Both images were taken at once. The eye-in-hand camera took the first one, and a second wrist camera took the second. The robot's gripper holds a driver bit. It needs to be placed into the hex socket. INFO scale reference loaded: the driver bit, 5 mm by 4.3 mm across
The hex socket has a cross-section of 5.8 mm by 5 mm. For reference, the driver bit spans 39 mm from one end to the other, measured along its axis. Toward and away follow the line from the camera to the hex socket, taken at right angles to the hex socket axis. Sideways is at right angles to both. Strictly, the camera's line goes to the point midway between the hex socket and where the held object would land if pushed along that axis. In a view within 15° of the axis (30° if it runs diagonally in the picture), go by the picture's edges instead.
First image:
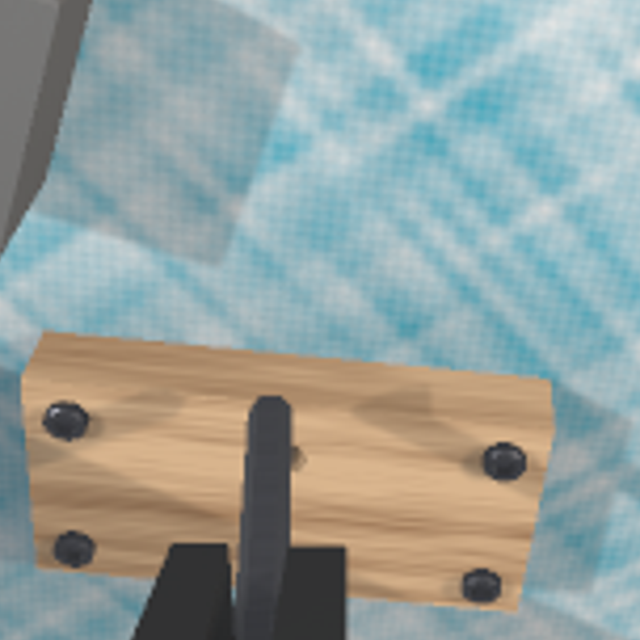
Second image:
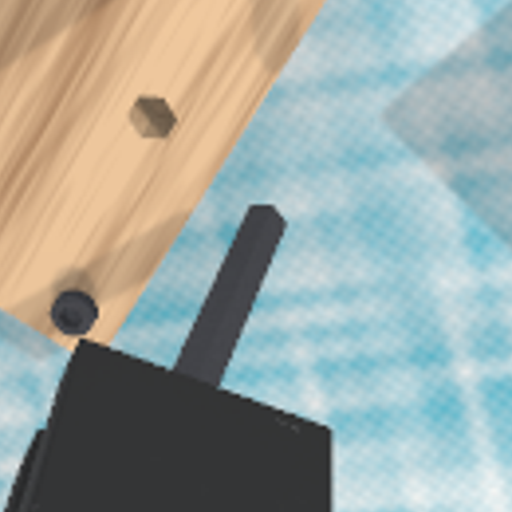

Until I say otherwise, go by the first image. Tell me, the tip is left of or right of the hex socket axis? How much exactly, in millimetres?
2.9 mm left
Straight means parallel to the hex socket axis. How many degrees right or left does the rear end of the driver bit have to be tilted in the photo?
6.7° left.
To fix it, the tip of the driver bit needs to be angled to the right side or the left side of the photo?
It needs to be angled to the right side.
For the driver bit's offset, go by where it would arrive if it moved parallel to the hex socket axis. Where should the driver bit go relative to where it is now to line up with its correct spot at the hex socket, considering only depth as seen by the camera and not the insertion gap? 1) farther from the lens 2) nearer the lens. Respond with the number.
1
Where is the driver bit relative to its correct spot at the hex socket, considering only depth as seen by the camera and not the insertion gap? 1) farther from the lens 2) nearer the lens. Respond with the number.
2
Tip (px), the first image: (270, 408)
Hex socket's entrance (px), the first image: (285, 460)
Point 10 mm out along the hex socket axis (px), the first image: (273, 527)
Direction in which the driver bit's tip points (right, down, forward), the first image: [-0.09, -0.48, 0.88]
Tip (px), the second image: (265, 220)
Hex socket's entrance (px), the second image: (151, 118)
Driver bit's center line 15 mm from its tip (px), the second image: (220, 322)
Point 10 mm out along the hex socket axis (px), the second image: (121, 164)
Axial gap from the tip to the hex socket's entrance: 7.2 mm
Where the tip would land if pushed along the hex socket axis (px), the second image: (279, 184)
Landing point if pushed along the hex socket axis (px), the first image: (279, 363)
